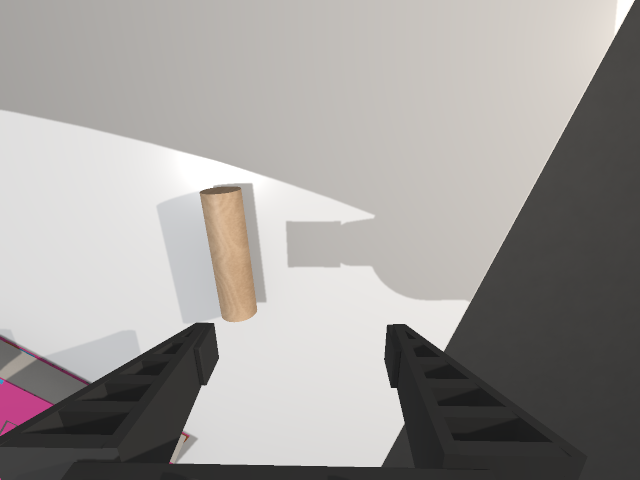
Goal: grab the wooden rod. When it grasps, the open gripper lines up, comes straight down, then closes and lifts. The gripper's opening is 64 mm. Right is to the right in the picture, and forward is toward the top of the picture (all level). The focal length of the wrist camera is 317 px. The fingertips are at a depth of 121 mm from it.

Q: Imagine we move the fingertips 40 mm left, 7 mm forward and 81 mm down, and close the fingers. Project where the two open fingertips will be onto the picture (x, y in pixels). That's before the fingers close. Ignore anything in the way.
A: (194, 246) and (298, 247)

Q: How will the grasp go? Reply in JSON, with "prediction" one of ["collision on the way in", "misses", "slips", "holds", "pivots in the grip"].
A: {"prediction": "holds"}
